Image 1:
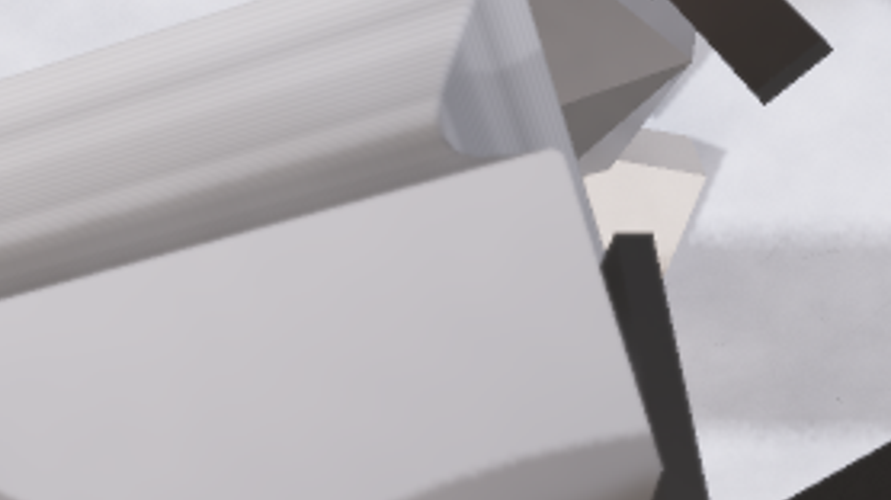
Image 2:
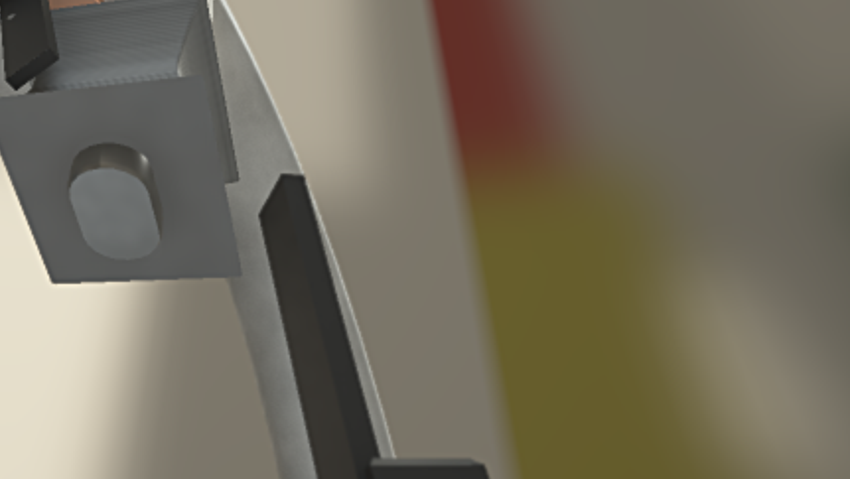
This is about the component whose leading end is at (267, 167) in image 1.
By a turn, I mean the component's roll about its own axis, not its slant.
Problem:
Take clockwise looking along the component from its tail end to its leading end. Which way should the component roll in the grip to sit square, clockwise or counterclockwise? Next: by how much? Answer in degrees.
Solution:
Clockwise, 23°
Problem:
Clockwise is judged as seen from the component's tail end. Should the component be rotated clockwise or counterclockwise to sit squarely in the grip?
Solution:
Clockwise
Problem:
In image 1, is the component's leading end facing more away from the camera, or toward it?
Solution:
Away
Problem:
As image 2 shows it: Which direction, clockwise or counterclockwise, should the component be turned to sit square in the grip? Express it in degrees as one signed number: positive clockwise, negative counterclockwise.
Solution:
-23
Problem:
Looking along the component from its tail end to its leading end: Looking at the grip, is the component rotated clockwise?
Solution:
No
